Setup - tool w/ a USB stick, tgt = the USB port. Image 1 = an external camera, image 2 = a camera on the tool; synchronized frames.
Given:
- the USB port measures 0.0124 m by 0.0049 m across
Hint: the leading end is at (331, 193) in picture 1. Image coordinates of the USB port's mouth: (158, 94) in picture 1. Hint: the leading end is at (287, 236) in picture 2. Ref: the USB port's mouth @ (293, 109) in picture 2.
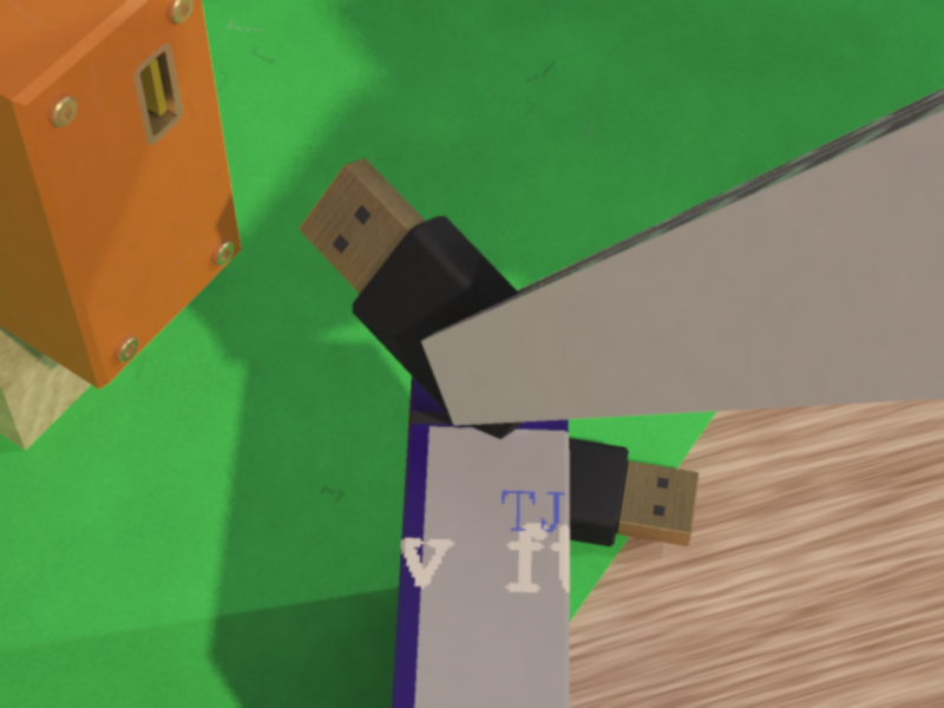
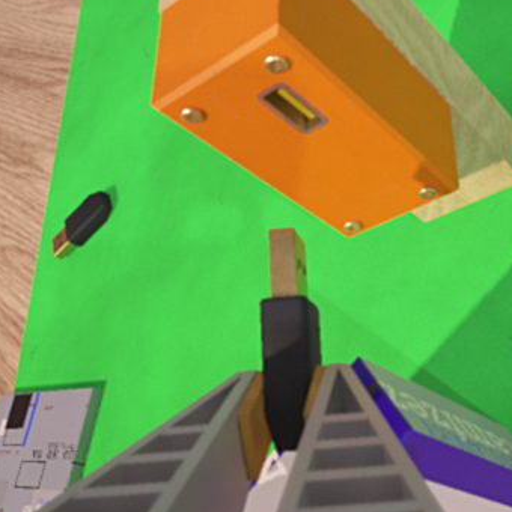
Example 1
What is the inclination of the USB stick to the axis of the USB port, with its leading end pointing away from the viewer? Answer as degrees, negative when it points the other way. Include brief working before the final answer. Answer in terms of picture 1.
If it were straight, the USB stick would be seen about 65° from end-on
It's seen about 74° from end-on
Its tail end leans 74 - 65 = 9° away from the viewer, so its leading end points toward the viewer
=> -9
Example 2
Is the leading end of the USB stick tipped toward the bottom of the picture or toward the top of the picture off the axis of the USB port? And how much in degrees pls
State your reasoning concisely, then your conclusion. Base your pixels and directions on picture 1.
Leading end at (331, 193)
20 mm back along its center line: (439, 307)
If it were straight, that would be at (461, 267)
The difference has a component of 46.4 px toward the bottom of the picture
At about 8.18 px/mm, that's 46.4 / 8.18 = 5.7 mm
Its tail end leans asin(5.7 / 20) = 17° that way, so its leading end points toward the top of the picture
=> 17° up
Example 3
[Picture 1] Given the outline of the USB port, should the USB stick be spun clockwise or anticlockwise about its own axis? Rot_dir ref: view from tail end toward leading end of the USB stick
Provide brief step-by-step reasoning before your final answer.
Across its leading end, its midline runs from (307, 225) to (355, 159)
Matched to the USB port, that would run from (324, 216) to (338, 169)
So it's rolled about 31° clockwise
=> Anticlockwise
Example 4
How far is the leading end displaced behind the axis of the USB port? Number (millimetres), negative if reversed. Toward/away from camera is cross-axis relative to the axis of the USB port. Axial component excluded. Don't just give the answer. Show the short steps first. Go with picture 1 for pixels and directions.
Picture 1: leading end at (331, 193), USB port at (158, 94)
Picture 2: leading end at (287, 236), USB port at (293, 109)
Let g be the gap along the axis, d the offset away from picture 1's camera, and s the offset downward in picture 1
s ≈ 0.2 mm
In picture 1 it looks 24.2 mm out along the axis: 0.85 g + 0.53 d = 24.2
In picture 2 it looks -0.9 mm across the axis (right is positive): 0.96 d - 0.27 s = -0.9
Solving: g = 29.0 mm, d = -0.9 mm
=> -0.9
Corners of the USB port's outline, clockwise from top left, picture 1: (139, 72), (164, 49), (177, 115), (153, 138)
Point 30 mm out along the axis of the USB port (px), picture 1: (340, 197)
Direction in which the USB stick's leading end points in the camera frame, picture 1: [-0.68, -0.72, 0.16]
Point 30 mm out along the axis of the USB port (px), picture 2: (292, 241)
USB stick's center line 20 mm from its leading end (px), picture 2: (292, 349)
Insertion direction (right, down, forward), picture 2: [-0.05, -0.89, 0.46]
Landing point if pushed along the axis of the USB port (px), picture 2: (288, 108)
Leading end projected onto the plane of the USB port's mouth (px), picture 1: (154, 93)
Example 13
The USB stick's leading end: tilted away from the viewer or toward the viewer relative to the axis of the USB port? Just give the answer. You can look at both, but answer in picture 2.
Toward
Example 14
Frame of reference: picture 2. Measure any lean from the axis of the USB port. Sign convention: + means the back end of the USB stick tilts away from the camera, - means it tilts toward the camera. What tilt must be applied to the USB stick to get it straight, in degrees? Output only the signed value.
-18
